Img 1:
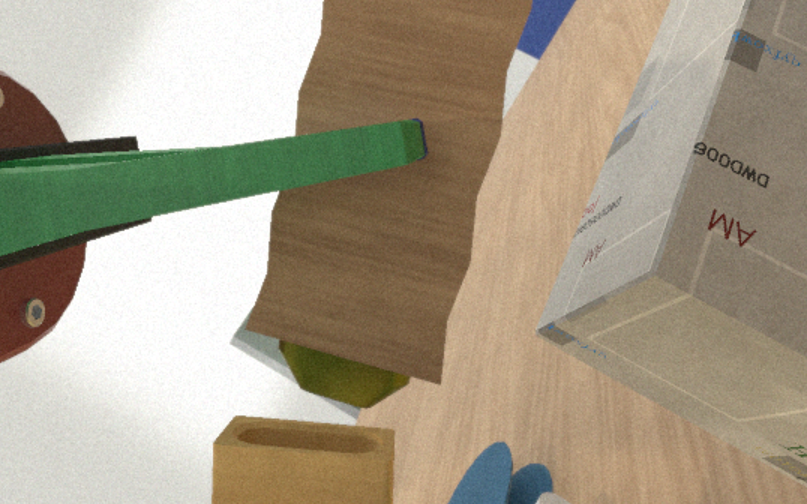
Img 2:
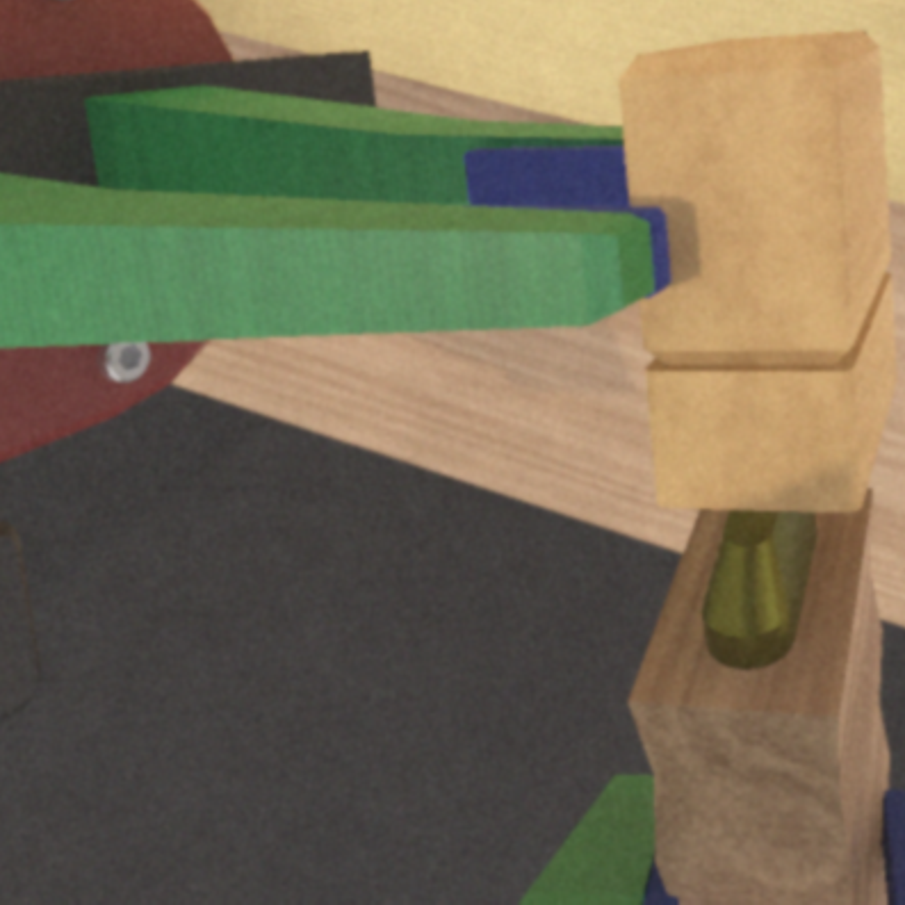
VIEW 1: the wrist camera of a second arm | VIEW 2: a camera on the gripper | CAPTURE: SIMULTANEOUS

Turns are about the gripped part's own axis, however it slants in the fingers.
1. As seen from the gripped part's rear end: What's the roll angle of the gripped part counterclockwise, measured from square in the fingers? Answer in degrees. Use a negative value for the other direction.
7

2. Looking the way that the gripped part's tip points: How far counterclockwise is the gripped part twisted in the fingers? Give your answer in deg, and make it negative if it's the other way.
7
